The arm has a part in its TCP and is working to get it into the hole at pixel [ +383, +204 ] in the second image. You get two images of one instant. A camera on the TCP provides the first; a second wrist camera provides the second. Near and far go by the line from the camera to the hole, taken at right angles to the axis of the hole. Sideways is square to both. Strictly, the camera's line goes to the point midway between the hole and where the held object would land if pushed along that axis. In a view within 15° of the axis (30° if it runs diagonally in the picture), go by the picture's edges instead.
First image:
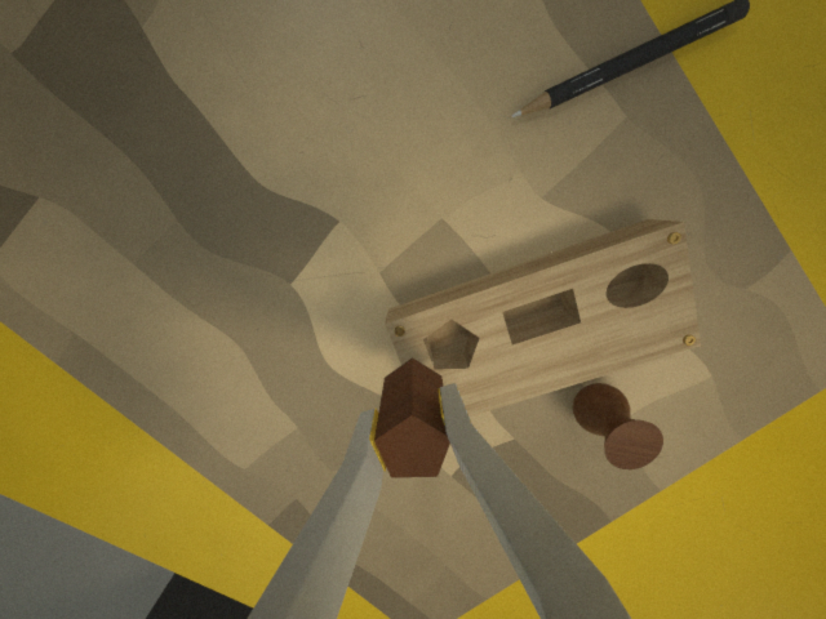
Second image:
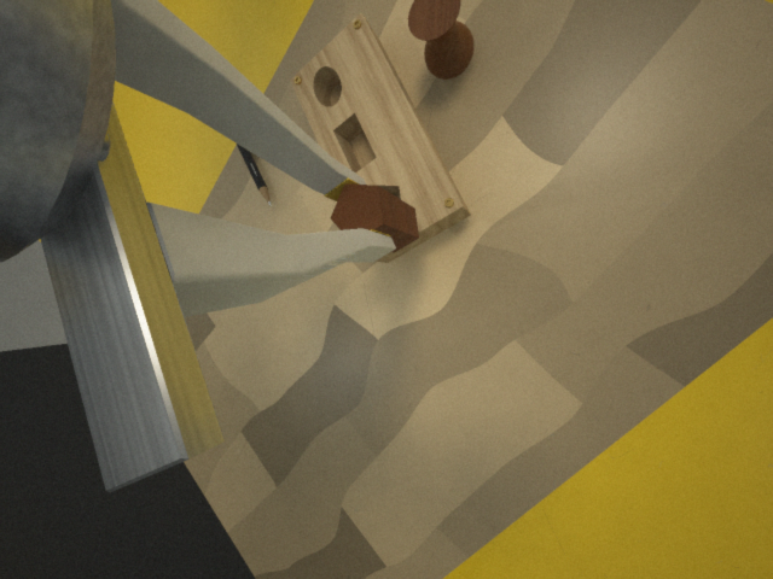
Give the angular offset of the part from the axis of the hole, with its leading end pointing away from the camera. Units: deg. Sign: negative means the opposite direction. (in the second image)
0

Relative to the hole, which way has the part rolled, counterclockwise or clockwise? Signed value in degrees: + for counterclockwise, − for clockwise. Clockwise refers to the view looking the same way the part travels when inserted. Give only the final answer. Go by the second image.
0
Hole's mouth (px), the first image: (451,347)
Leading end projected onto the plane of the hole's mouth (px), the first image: (413,371)
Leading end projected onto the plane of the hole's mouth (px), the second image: (406,231)
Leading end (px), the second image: (398,227)
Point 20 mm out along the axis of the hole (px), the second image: (367,197)

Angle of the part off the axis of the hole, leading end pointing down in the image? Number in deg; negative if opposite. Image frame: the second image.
0

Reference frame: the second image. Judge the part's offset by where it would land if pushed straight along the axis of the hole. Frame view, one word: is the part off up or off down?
down

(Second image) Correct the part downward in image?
No
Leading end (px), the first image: (413,384)
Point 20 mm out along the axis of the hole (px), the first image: (456,365)

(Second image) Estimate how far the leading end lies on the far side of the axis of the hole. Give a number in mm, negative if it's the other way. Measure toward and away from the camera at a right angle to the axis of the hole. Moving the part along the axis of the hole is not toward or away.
-21.2

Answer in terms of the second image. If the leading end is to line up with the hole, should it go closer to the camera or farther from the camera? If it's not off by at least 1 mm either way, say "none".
Farther
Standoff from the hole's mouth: 13.4 mm
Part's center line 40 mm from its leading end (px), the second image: (363,213)
